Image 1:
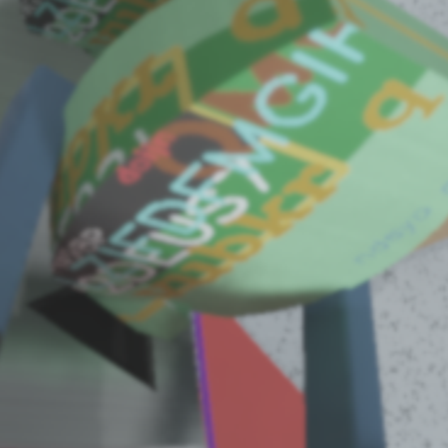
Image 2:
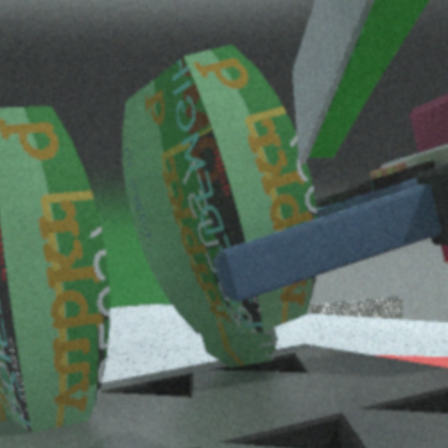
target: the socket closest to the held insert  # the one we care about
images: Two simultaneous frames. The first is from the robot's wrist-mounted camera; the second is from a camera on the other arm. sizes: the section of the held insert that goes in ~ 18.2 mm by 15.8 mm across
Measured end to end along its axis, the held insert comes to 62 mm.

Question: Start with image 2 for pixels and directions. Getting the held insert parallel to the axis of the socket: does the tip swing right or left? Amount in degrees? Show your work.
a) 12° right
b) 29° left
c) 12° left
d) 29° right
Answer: Tip at (258, 359)
50 mm back along its center line: (191, 132)
If it were straight, that would be at (242, 120)
The difference has a component of 51.6 px left
At about 4.87 px/mm, that's 51.6 / 4.87 = 10.6 mm
Its tail end leans asin(10.6 / 50) = 12° that way, so its tip points right
Answer: c
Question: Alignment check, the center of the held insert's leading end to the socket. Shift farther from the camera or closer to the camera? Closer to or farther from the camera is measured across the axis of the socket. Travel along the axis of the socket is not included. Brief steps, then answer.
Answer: Image 2: tip at (258, 359), socket at (269, 364)
Image 1: tip at (114, 294), socket at (110, 314)
Let g be the gap along the axis, d the offset away from image 2's camera, and s the offset to the right in image 2
s ≈ -2.4 mm
In image 2 it looks 1.3 mm out along the axis: 0.98 g + 0.2 d = 1.3
In image 1 it looks -2.3 mm across the axis (down is positive): 0.92 d + 0.38 s = -2.3
Solving: g = 1.6 mm, d = -1.5 mm
Answer: farther
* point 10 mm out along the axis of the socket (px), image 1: (140, 296)
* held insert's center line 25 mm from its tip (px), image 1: (213, 212)
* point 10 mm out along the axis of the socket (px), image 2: (266, 320)
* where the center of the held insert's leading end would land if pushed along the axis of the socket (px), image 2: (258, 366)
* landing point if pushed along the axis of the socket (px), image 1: (110, 297)
